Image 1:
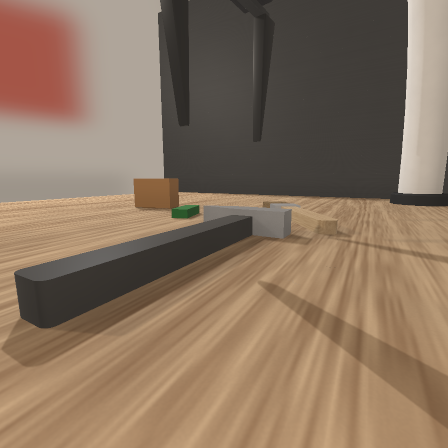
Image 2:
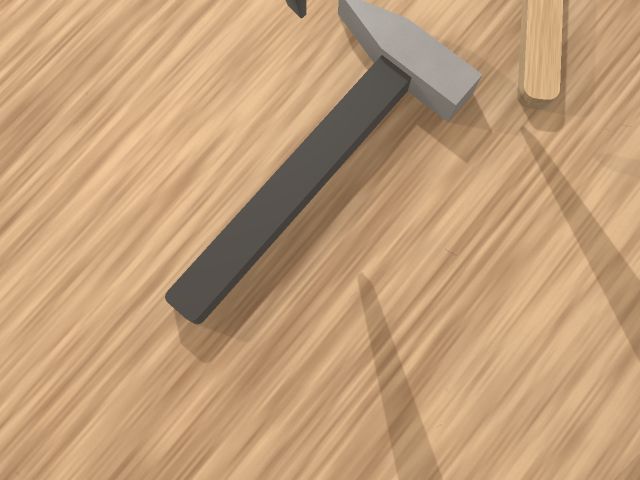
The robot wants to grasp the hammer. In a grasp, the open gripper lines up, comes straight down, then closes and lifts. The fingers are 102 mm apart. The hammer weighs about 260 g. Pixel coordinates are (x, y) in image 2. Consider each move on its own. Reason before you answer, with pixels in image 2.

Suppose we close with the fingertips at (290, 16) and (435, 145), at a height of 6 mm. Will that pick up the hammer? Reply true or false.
Way in: clear.
The fingers overlap it by 10 mm from their tips.
Width at the pads: 19 mm
Once gripped, the pads press on it about 5° from head-on.
Weight: about 260 g
Center of mass: (399, 73), 14 mm horizontally from the middle of where it's gripped
The pads can hold that.
Answer: true

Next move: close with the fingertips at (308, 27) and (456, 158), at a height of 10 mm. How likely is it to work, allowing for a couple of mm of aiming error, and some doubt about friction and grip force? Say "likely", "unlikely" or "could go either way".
Way in: clear.
The fingers overlap it by 6 mm from their tips.
Width at the pads: 18 mm
Once gripped, the pads press on it head-on.
Weight: about 260 g
Center of mass: (399, 73), 13 mm horizontally from the middle of where it's gripped
The pads can hold that.
Answer: likely
